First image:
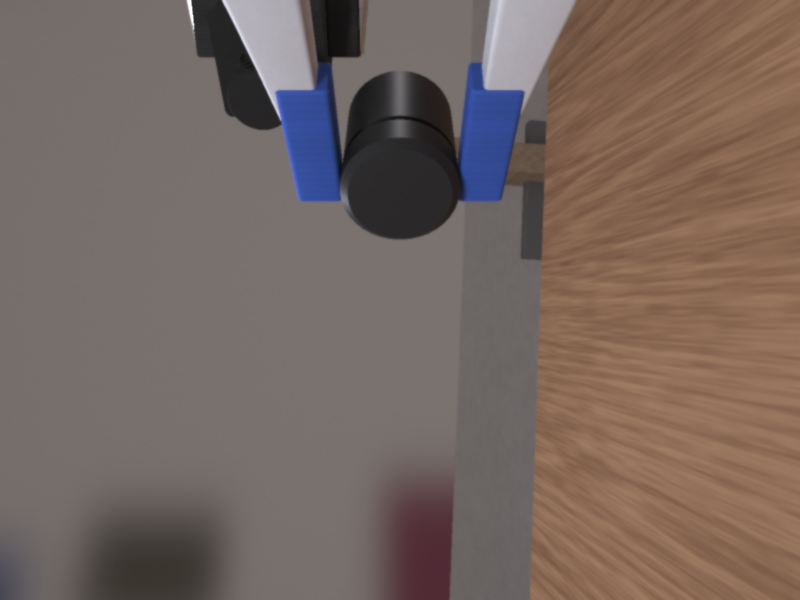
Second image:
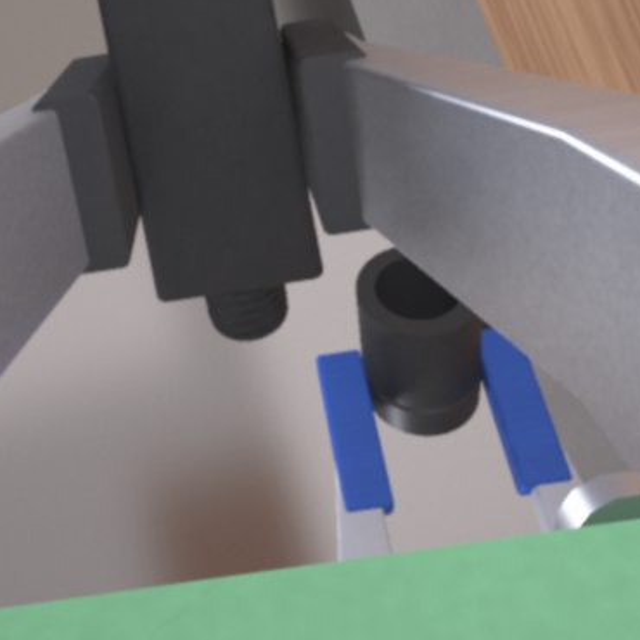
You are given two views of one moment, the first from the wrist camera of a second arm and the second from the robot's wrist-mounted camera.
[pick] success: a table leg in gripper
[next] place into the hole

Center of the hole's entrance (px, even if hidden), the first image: (399, 120)
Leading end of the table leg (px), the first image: (258, 101)
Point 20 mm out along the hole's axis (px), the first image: (399, 84)
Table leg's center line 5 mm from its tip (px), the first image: (262, 92)
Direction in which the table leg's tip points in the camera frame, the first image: [0.00, 0.68, -0.74]
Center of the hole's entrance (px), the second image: (417, 287)
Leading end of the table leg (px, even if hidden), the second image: (249, 311)
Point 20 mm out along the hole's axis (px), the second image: (414, 211)
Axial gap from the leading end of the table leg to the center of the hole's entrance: 4 mm
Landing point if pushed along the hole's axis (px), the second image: (251, 324)
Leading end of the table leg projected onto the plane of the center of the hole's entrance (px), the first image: (256, 108)
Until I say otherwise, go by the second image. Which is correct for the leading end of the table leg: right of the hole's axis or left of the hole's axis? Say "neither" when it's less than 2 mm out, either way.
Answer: Left
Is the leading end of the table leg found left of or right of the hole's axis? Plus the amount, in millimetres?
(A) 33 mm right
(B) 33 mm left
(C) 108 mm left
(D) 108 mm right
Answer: B
